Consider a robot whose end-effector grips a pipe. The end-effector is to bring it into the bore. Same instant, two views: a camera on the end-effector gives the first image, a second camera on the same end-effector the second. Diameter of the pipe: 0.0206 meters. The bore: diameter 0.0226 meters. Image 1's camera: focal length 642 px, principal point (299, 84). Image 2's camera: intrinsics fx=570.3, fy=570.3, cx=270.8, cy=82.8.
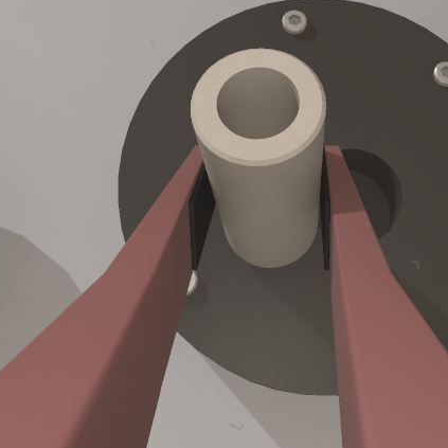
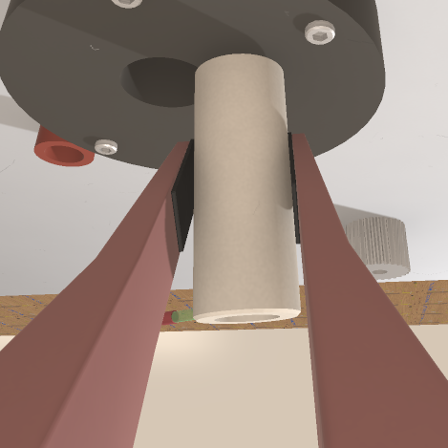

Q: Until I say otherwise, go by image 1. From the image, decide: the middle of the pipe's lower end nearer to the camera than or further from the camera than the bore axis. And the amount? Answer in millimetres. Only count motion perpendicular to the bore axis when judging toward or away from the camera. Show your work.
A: Image 1: tip at (271, 221), bore at (354, 195)
Image 2: tip at (239, 76), bore at (166, 83)
Let g be the gap along the axis, d the offset away from image 1's camera, and s the offset to the right in image 1
s ≈ -16.4 mm
In image 1 it looks -13.2 mm out along the axis: 0.3 g + 0.94 d + 0.17 s = -13.2
In image 2 it looks -3.9 mm out along the axis: 0.84 g + 0.54 d = -3.9
Solving: g = 3.1 mm, d = -12.1 mm
=> Nearer, 12.1 mm
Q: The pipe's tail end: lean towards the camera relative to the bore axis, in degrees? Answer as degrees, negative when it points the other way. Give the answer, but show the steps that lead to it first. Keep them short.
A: If it were straight, the pipe would be seen about 14° from end-on
It's seen about 20° from end-on
Its tail end leans 20 - 14 = 6° further from the camera, so its tip points nearer to the camera
=> -6
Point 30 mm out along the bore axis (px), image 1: (374, 151)
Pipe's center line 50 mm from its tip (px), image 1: (259, 110)
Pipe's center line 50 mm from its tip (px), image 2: (246, 304)
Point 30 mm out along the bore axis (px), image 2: (151, 198)
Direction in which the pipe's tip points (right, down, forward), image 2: [-0.05, -0.89, 0.46]
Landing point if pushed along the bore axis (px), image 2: (239, 65)
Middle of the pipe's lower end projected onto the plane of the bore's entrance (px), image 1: (271, 224)
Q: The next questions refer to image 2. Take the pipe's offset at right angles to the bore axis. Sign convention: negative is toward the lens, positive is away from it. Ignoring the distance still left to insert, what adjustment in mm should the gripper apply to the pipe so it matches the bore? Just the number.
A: 10.8
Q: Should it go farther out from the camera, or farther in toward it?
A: Farther out from the camera, 10.8 mm.
